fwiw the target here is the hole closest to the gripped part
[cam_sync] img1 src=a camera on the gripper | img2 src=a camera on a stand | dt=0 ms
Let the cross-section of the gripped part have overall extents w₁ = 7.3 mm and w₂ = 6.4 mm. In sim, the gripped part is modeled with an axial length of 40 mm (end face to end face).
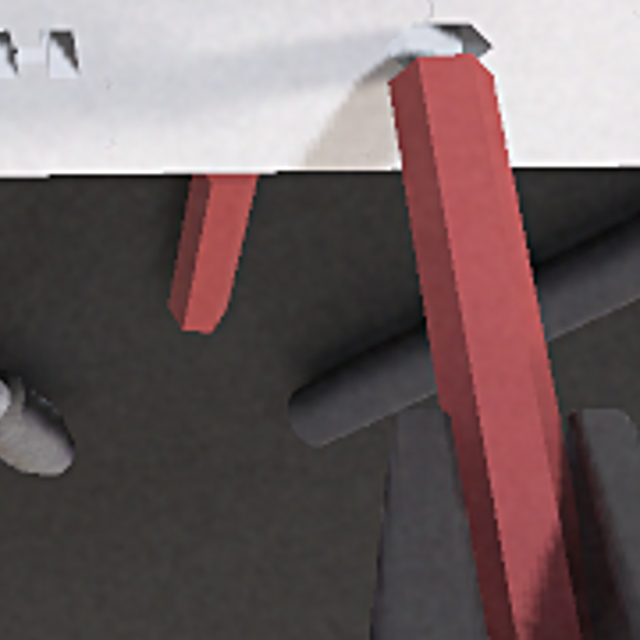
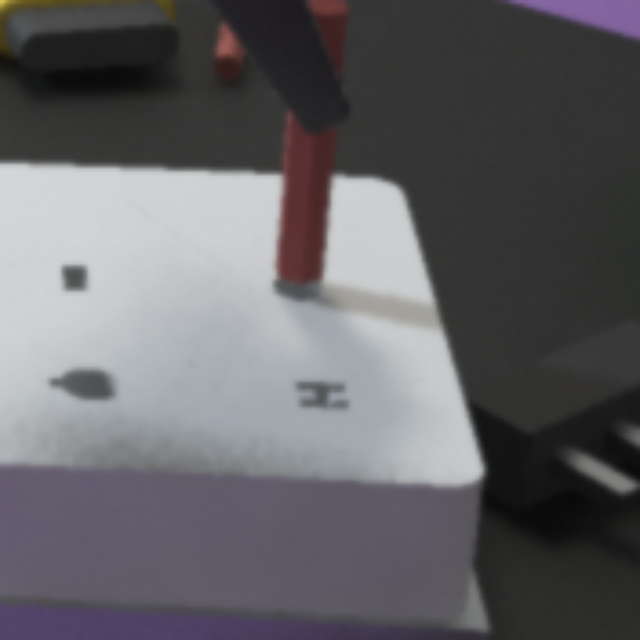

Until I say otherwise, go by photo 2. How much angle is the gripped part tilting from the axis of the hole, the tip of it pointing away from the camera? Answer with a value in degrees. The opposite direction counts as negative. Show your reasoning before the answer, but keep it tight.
If it were straight, the gripped part would be seen about 61° from end-on
It's seen about 66° from end-on
Its back end leans 66 - 61 = 5° further from the camera, so its tip points nearer to the camera
Final answer: -5
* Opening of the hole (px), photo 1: (438, 47)
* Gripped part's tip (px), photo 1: (440, 77)
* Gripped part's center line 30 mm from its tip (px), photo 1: (516, 508)
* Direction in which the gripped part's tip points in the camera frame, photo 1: [-0.09, -0.81, 0.58]
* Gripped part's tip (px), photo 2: (299, 273)
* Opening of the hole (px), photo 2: (298, 288)
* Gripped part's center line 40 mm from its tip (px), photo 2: (322, 8)
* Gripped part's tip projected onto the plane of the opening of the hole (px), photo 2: (297, 288)
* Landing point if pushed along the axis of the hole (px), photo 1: (438, 47)

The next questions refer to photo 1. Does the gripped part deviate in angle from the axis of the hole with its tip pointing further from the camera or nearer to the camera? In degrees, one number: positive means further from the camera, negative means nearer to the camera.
-1
